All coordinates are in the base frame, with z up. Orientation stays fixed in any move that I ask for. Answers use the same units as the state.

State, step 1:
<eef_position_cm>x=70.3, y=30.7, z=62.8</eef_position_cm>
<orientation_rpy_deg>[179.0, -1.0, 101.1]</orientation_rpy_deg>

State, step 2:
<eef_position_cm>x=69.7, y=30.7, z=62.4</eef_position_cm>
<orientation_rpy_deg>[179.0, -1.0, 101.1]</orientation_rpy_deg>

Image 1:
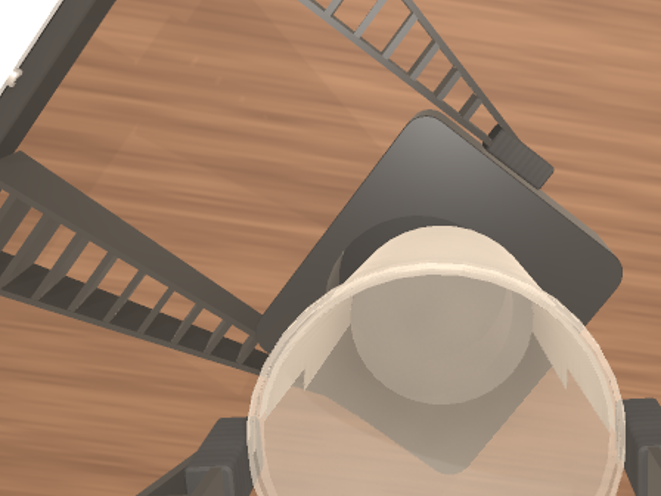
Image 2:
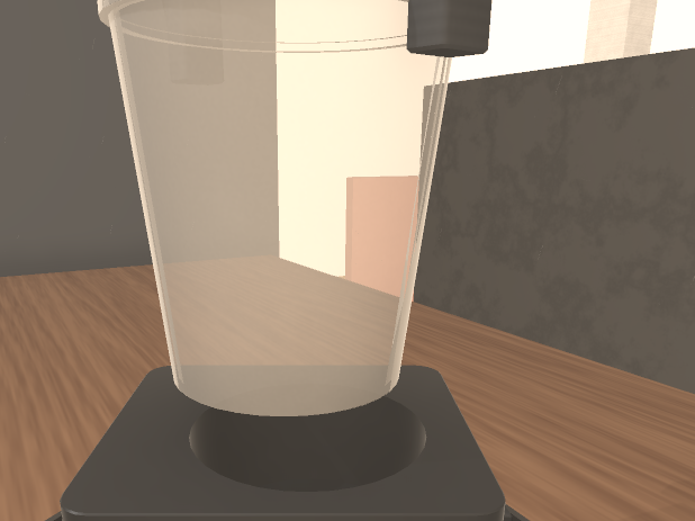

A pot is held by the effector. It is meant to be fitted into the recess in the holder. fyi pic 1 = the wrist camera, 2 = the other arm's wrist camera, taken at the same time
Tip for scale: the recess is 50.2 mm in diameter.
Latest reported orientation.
[179.0, -1.0, 101.1]
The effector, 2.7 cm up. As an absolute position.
x=69.7, y=30.7, z=65.1
